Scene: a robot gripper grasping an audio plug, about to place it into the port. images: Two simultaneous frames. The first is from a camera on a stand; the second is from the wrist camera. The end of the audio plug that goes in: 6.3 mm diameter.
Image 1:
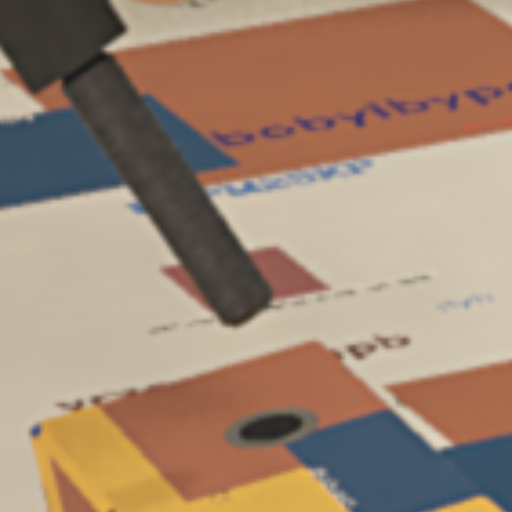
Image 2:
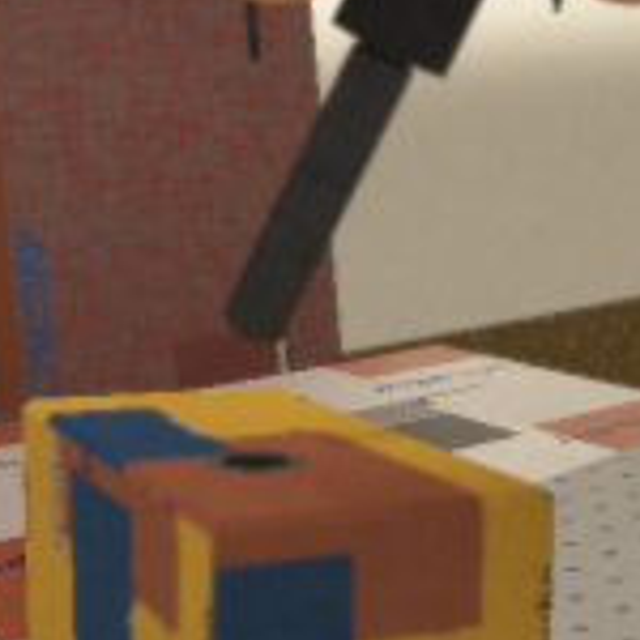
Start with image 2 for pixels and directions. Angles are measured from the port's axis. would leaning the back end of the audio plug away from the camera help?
yes
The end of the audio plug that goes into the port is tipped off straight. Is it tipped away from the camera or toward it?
away
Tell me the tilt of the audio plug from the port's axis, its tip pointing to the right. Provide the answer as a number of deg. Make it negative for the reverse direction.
-24
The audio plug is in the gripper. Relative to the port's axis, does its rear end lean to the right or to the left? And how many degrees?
Right, 24 degrees
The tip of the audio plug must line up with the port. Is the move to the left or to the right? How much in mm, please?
Right, 1 mm
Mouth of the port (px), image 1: (271, 428)
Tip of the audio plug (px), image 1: (253, 315)
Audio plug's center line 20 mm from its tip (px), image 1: (138, 148)
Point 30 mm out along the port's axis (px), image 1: (211, 150)
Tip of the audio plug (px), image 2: (248, 333)
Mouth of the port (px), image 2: (255, 461)
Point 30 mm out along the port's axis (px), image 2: (257, 148)
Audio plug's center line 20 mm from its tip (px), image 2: (339, 146)
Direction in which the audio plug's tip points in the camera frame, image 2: [-0.44, 0.88, 0.18]
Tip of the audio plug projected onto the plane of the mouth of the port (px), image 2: (248, 460)
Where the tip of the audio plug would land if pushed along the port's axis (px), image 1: (277, 428)
